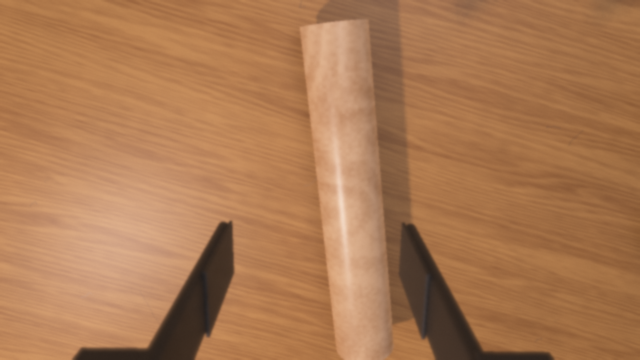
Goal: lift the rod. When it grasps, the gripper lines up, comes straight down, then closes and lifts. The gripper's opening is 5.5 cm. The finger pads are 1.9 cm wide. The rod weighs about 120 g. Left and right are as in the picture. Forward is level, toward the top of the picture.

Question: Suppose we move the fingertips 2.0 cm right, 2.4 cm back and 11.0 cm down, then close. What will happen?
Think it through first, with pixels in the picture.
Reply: Open fingertips: (303, 208) and (401, 209)
Their height above the table: 3.0 cm
Way in: clear.
The fingers overlap it by 0.7 cm from their tips.
They meet a corner or a slope.
That's too steep for friction to hold.
Answer: It slips out of the fingers as they lift.

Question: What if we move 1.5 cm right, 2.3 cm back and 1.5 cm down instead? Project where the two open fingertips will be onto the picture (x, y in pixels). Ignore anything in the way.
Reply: (284, 289) and (432, 290)
